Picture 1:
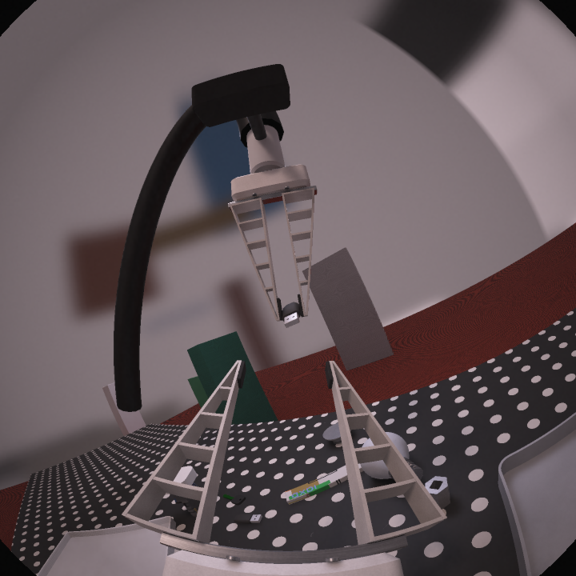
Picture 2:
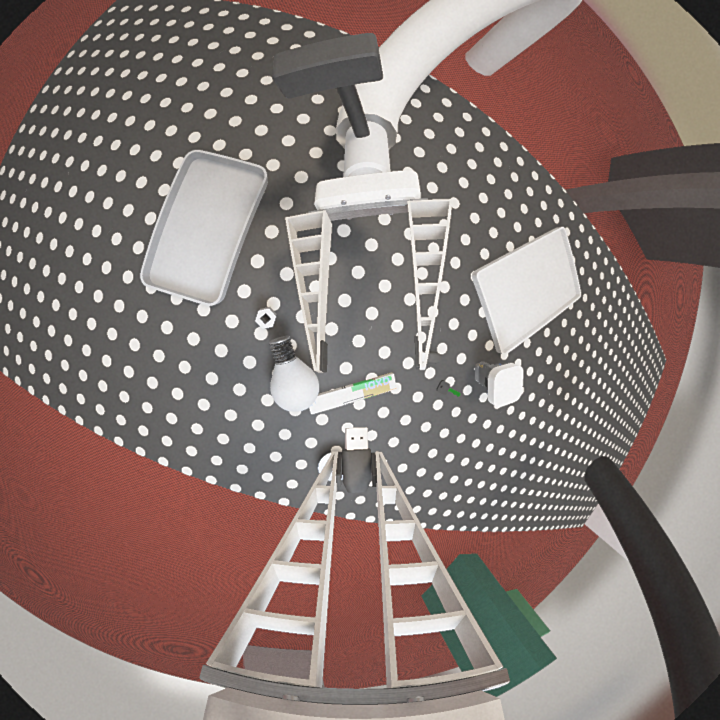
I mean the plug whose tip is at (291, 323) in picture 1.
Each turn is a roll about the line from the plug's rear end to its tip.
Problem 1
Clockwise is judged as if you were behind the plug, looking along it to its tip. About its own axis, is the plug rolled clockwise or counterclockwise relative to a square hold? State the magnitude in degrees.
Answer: 15.2° clockwise
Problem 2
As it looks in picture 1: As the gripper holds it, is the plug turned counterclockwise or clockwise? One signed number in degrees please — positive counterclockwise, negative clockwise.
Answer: 15.2
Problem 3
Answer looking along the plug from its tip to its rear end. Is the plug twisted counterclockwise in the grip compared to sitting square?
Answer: Yes
